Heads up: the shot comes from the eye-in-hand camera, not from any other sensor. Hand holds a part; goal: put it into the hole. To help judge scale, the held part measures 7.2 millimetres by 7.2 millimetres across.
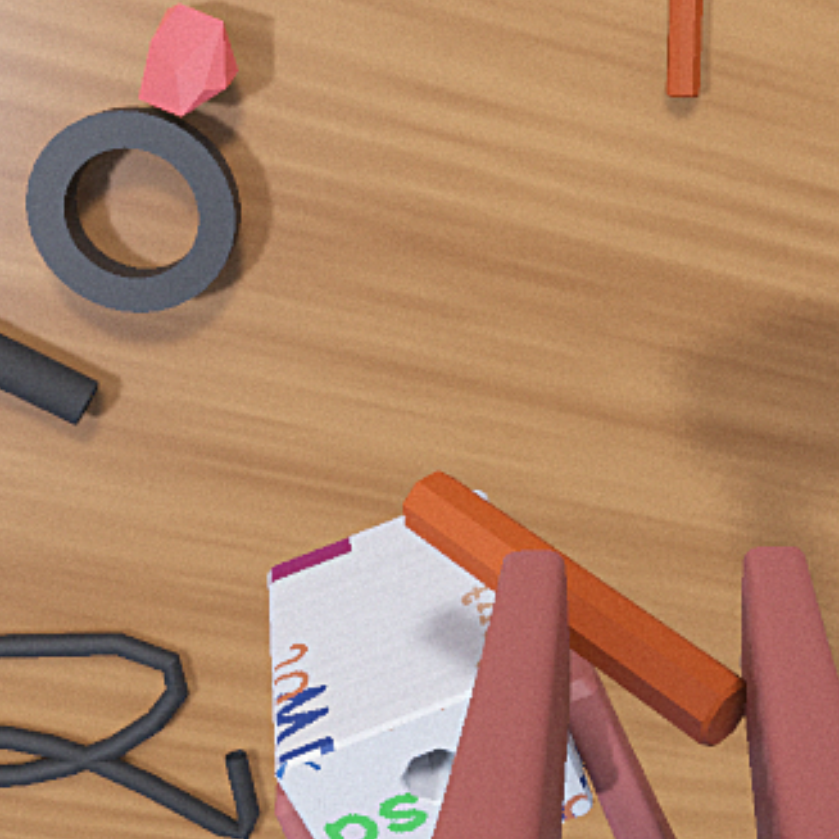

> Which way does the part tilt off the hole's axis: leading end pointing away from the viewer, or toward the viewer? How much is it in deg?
12° toward

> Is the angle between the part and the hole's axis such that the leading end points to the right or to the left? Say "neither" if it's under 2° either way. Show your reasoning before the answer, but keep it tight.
Leading end at (426, 499)
30 mm back along its center line: (623, 640)
If it were straight, that would be at (462, 666)
The difference has a component of 168.0 px to the right
At about 10.41 px/mm, that's 168.0 / 10.41 = 16.1 mm
Its rear end leans asin(16.1 / 30) = 32° that way, so its leading end points to the left
So: left

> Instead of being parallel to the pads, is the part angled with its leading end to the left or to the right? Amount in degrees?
46° left

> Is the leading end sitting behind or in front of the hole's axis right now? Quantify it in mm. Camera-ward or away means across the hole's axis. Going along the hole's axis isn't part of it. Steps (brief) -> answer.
Leading end at (426, 499), hole at (437, 776)
Gap along the axis ≈ 3.8 mm
Pushed straight in, it lands at (422, 481)
Its miss has a component of 290.9 px toward the viewer
Scale that way ≈ 6.63 px/mm
Offset = 290.9 / 6.63 = 43.9 mm
So: 43.9 mm in front
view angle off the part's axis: 53°
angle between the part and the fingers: 48°
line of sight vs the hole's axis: 43°
